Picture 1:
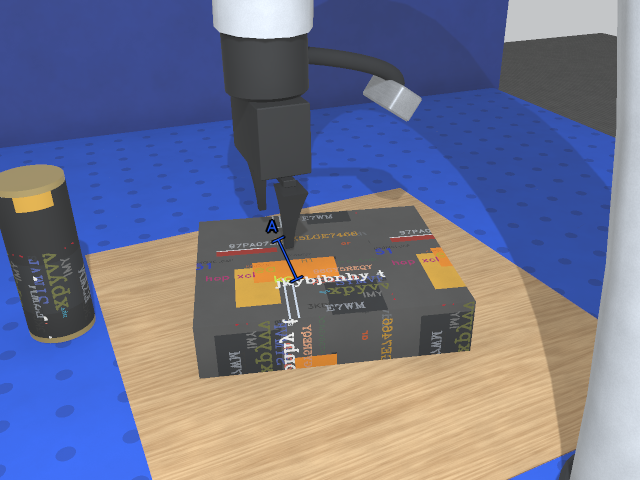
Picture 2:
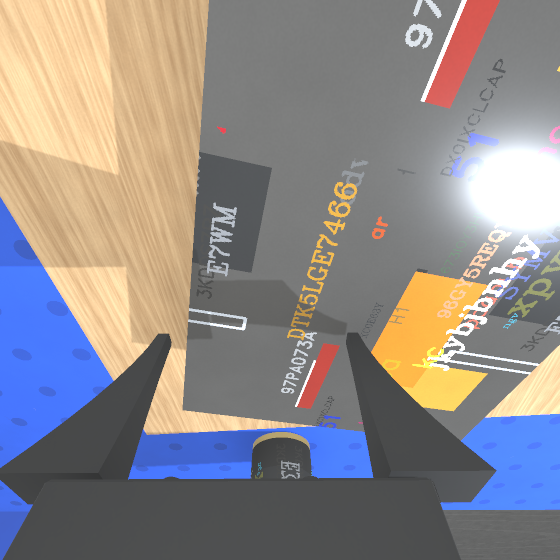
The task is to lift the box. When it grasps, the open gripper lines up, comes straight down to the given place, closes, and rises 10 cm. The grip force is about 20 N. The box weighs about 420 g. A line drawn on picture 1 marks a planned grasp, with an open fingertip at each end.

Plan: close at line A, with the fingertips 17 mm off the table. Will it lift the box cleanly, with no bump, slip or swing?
No
